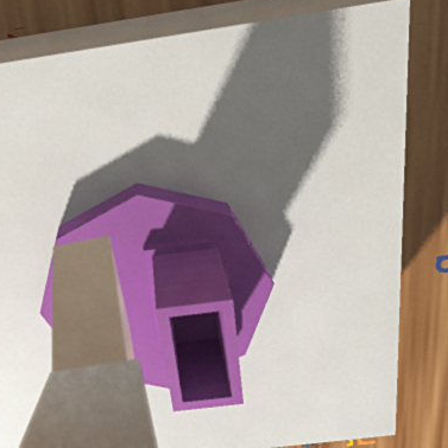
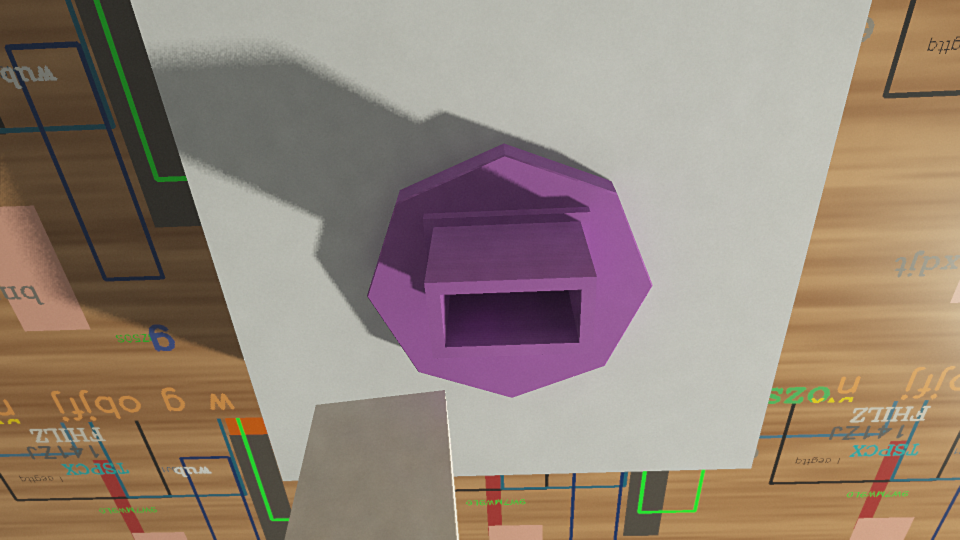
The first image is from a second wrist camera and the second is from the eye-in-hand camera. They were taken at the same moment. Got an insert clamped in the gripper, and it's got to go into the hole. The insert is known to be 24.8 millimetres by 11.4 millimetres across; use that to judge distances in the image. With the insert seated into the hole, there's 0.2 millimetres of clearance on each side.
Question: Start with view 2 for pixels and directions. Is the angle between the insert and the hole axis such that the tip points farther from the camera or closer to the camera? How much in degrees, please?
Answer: farther, 7°
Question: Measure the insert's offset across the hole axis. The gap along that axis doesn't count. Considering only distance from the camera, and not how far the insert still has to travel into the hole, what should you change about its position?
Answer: Move it closer to the camera
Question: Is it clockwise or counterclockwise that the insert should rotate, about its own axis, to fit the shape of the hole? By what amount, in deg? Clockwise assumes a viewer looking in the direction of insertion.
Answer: clockwise, 1°
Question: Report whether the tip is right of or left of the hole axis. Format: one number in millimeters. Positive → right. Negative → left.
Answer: -22
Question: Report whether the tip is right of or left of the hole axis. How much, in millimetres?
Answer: left, 22 mm
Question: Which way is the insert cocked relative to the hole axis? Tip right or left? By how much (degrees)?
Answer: left, 6°
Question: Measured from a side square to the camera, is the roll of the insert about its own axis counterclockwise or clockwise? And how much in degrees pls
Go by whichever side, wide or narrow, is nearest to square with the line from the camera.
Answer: counterclockwise, 10°
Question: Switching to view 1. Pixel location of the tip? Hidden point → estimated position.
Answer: (93, 288)
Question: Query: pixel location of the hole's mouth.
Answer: (201, 358)
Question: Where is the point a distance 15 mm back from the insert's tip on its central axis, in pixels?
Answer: (97, 341)
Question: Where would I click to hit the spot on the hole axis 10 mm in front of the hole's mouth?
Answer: (207, 391)
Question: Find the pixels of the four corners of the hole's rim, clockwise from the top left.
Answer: (168, 317), (222, 310), (232, 397), (182, 402)
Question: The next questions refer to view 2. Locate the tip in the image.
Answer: (384, 420)
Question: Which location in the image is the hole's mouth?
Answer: (511, 319)
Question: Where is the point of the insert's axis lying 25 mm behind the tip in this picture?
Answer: (378, 521)
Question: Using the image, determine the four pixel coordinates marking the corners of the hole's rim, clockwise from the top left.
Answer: (439, 294), (581, 289), (579, 342), (445, 347)
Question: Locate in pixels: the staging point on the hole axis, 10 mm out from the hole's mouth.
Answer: (513, 353)
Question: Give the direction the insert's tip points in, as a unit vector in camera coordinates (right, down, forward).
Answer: [-0.10, -0.42, 0.90]
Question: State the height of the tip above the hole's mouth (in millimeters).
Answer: 4 mm
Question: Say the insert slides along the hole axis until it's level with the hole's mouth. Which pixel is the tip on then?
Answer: (387, 406)
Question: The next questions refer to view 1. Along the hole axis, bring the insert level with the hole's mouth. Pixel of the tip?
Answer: (94, 277)
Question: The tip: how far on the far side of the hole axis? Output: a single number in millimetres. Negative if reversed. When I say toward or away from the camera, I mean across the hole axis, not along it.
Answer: -23
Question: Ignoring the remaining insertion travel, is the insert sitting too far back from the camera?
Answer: No.
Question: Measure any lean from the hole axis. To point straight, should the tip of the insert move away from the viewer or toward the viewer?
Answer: away
